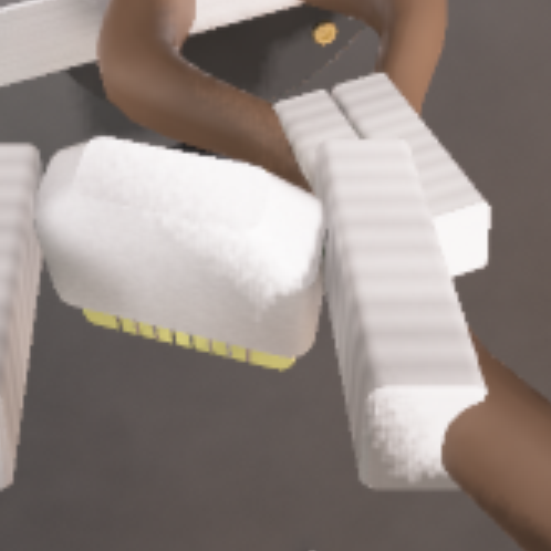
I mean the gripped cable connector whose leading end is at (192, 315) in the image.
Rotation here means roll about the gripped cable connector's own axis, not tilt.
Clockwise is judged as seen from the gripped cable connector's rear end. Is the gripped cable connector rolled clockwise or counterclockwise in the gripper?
clockwise
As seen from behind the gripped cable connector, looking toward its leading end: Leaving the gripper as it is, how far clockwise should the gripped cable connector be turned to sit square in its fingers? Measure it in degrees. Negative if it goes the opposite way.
-16
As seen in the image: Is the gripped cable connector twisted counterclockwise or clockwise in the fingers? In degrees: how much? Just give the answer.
clockwise, 16 deg
